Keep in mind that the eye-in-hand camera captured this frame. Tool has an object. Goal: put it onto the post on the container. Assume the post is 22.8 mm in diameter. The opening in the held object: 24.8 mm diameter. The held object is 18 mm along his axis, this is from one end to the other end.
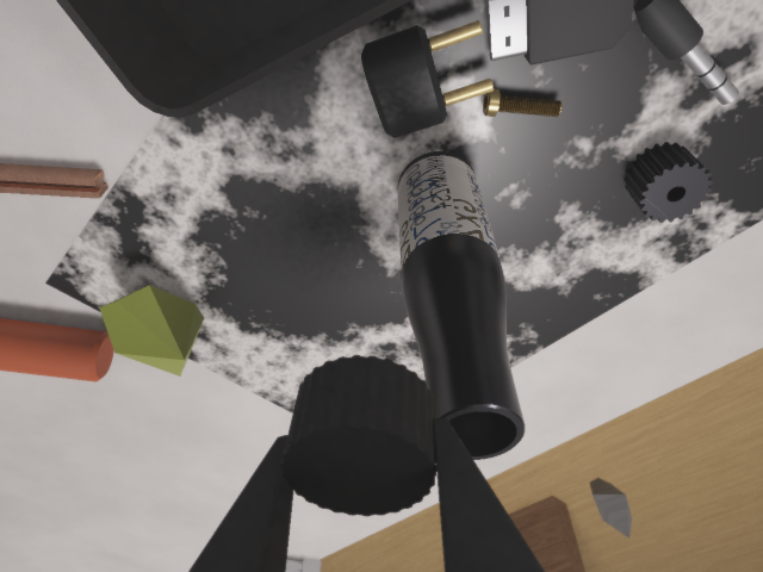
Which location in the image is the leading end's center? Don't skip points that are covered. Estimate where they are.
(365, 403)
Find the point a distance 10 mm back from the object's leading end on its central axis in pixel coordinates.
(361, 442)
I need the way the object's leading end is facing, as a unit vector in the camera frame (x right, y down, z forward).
[0.05, -0.60, 0.80]
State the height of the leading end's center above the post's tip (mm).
1.2
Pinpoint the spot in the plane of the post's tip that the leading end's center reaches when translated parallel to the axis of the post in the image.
(365, 399)
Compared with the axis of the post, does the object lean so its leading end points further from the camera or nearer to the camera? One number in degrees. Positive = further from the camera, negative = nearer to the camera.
+3
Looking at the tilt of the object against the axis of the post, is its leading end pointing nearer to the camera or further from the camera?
further
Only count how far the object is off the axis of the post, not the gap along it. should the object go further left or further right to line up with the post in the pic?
further right
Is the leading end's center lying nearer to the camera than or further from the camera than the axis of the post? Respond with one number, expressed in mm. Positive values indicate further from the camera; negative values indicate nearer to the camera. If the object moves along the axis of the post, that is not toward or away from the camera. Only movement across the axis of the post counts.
-16.2
